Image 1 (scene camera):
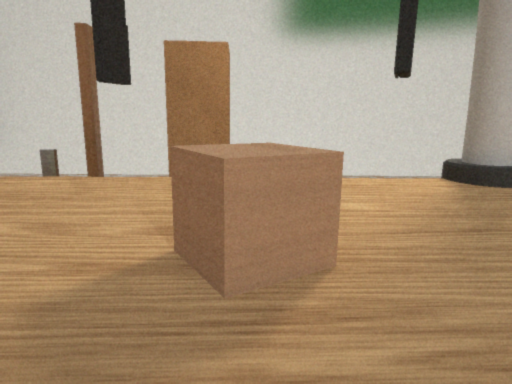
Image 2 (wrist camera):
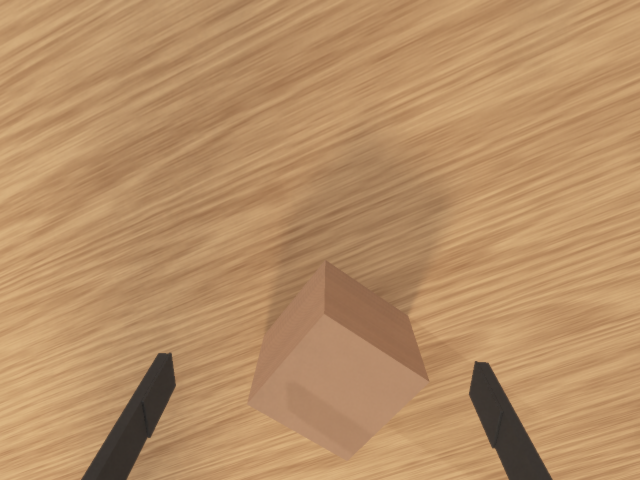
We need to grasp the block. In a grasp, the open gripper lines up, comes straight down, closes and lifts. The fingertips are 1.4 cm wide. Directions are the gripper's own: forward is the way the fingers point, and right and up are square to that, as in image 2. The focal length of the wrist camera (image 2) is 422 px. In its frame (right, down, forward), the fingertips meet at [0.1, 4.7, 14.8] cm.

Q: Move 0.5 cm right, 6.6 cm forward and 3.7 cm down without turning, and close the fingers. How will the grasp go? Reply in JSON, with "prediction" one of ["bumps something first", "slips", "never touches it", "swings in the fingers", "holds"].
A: {"prediction": "holds"}
